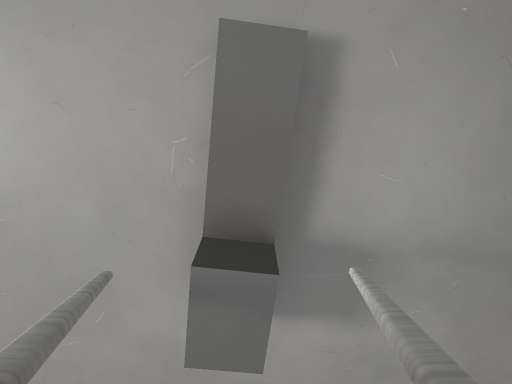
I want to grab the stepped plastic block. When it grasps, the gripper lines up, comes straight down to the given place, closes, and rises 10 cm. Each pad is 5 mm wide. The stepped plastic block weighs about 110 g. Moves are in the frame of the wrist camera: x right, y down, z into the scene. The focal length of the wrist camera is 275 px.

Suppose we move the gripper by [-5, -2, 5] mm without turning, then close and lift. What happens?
It's held firmly, and lifts cleanly.

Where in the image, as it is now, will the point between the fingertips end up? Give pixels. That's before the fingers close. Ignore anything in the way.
[221, 264]

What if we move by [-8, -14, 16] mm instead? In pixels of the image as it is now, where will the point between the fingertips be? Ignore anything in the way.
[219, 235]

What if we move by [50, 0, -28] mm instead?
[366, 296]

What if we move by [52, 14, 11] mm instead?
[339, 294]

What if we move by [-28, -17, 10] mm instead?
[177, 233]

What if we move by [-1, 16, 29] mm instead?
[234, 285]
